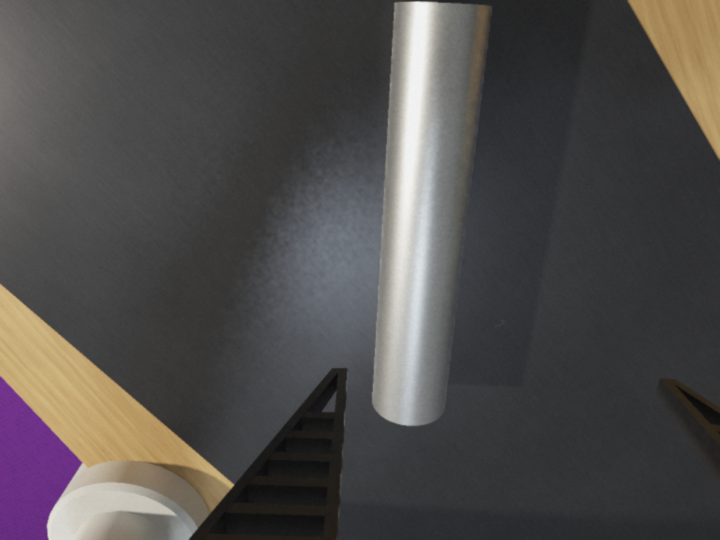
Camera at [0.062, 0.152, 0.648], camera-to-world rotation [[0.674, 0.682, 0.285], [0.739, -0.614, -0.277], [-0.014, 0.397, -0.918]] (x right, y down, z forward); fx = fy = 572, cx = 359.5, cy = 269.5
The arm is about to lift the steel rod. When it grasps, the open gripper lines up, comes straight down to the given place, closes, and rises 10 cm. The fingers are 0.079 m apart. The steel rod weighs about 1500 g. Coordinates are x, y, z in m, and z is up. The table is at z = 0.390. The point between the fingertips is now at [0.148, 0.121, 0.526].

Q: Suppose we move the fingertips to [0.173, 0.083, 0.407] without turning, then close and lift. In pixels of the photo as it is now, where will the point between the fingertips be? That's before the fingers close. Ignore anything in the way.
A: [416, 316]

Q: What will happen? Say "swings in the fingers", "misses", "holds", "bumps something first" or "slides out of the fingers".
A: swings in the fingers

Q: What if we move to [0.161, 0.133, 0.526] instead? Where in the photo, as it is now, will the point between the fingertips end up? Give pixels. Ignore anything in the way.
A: [575, 387]

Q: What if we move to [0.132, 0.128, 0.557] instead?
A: [519, 405]
